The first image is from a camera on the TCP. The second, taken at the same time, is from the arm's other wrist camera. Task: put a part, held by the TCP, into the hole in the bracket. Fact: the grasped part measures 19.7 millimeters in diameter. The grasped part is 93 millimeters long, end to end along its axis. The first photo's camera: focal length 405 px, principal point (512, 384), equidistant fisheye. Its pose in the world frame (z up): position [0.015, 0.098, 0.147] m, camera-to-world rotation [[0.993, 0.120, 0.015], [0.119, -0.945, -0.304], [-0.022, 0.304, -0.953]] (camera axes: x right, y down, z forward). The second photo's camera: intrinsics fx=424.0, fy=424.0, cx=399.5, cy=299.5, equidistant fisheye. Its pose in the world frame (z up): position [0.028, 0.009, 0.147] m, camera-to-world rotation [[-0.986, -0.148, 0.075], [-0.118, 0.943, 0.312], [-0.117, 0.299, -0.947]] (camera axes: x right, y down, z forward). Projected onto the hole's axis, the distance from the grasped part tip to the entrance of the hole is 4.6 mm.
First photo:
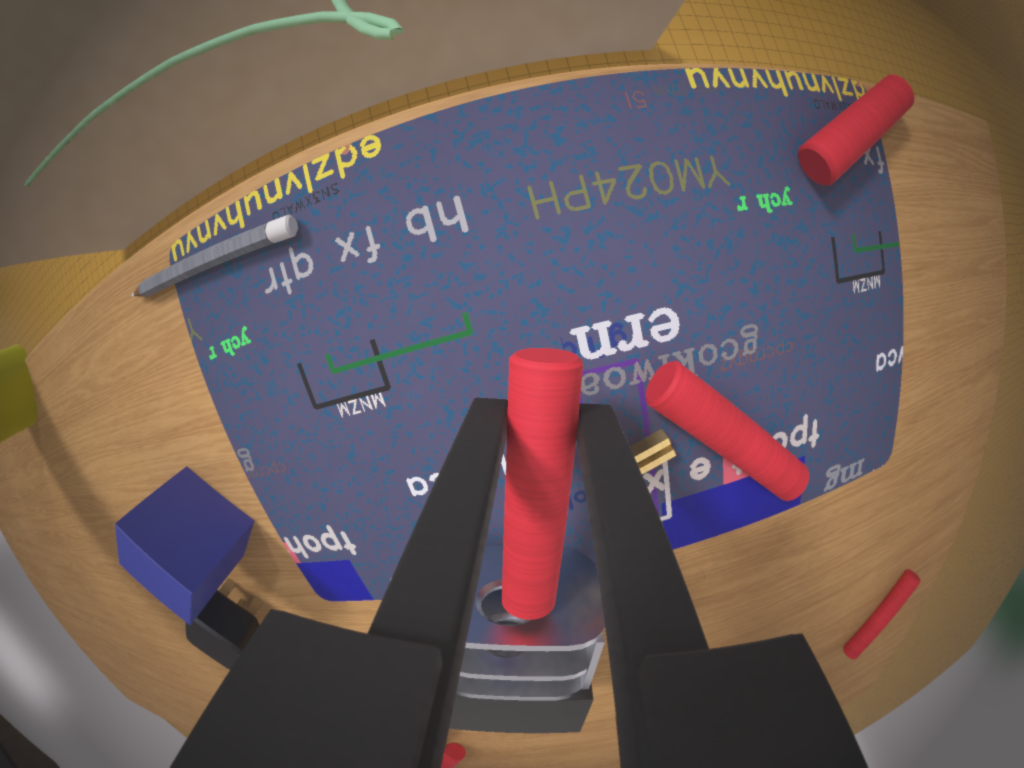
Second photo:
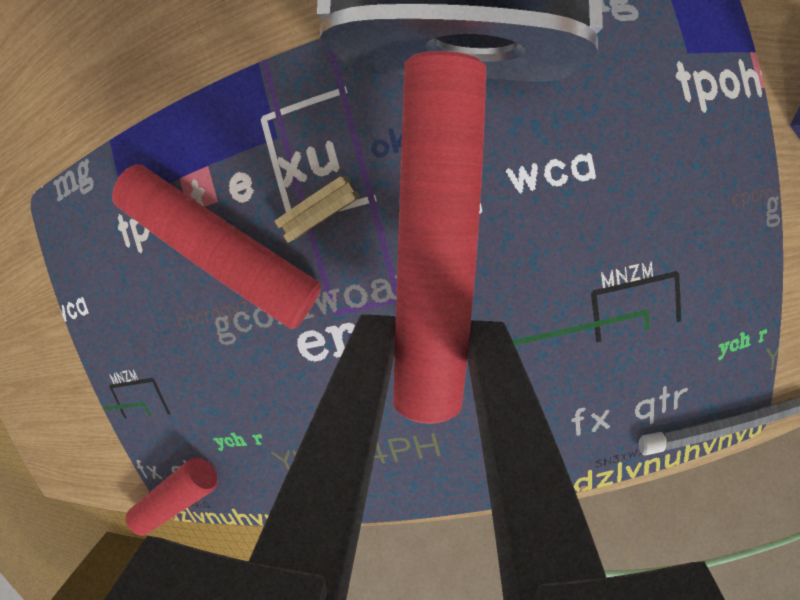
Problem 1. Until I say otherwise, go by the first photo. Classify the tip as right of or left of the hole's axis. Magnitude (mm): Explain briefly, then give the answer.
Tip at (528, 602), hole at (508, 601)
Gap along the axis ≈ 4.6 mm
Pushed straight in, it lands at (527, 609)
Its miss has a component of 19.7 px right
Scale that way ≈ 2.63 px/mm
Offset = 19.7 / 2.63 = 7.5 mm
Final answer: 7.5 mm right

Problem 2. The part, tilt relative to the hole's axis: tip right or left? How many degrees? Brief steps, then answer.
Tip at (528, 602)
50 mm back along its center line: (537, 493)
If it were straight, that would be at (537, 493)
The difference has a component of 0.0 px left
At about 3.3 px/mm, that's 0.0 / 3.3 = 0.0 mm
Its back end leans asin(0.0 / 50) = 0° that way
Final answer: 0°

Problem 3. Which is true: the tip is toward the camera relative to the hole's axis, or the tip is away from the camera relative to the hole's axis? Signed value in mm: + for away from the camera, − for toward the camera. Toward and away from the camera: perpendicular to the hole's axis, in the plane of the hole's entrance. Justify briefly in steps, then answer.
The first photo: tip at (528, 602), hole at (508, 601)
The second photo: tip at (445, 60), hole at (475, 49)
Let g be the gap along the axis, d the offset away from the first photo's camera, and s the offset to the right in the first photo
s ≈ 7.5 mm
In the first photo it looks -0.1 mm out along the axis: 0.66 g + 0.75 d - 0.03 s = -0.1
In the second photo it looks 3.1 mm out along the axis: 0.96 g + 0.28 d - 0.02 s = 3.1
Solving: g = 4.5 mm, d = -3.8 mm
Final answer: -3.8

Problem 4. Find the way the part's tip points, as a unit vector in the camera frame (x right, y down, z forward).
[-0.03, 0.95, 0.30]

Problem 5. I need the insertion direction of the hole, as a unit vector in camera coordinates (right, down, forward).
[-0.03, 0.95, 0.30]

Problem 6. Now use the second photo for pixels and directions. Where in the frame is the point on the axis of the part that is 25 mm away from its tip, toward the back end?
(441, 159)

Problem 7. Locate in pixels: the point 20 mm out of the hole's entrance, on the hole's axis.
(472, 124)

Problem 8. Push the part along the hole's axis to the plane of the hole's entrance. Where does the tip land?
(445, 42)

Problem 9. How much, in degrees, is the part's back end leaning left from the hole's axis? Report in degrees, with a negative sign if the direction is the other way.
0
